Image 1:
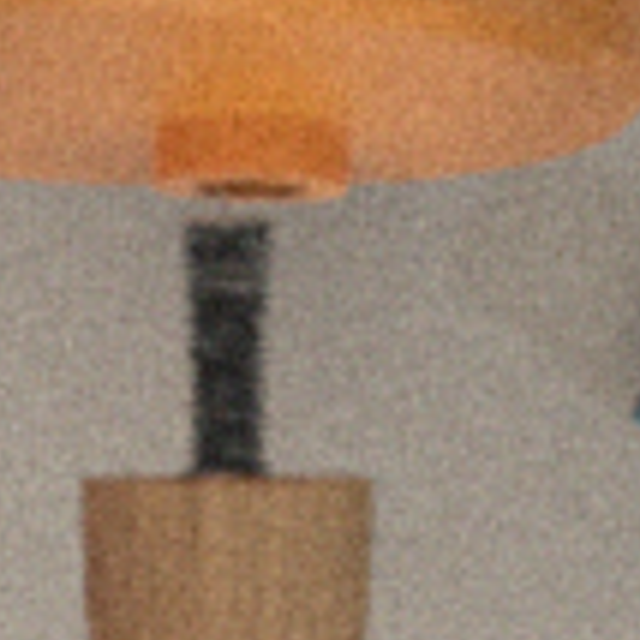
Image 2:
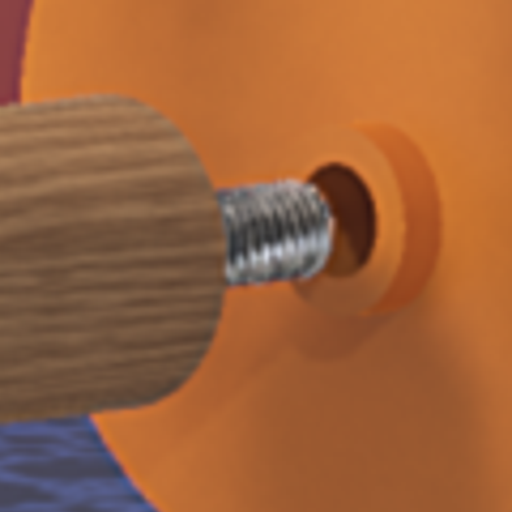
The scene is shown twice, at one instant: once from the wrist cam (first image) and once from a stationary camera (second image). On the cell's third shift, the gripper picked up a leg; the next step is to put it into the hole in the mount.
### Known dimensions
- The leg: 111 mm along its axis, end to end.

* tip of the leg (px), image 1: (227, 220)
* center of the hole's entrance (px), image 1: (250, 189)
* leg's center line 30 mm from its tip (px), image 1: (227, 603)
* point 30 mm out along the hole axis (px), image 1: (240, 578)
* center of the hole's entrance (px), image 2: (337, 220)
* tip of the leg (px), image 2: (301, 228)
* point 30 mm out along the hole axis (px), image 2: (48, 247)
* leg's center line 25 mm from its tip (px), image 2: (65, 257)
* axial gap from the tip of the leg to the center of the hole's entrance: 2 mm
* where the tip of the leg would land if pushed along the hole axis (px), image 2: (321, 227)
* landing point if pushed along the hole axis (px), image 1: (228, 190)
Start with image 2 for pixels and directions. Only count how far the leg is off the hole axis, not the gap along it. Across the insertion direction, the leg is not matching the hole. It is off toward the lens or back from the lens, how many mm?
Back from the lens, 2 mm.
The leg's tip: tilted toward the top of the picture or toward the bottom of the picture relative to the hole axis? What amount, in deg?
up, 1 deg
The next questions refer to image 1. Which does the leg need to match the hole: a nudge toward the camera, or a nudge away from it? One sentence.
It needs a nudge toward the camera.
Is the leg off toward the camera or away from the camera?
away from the camera
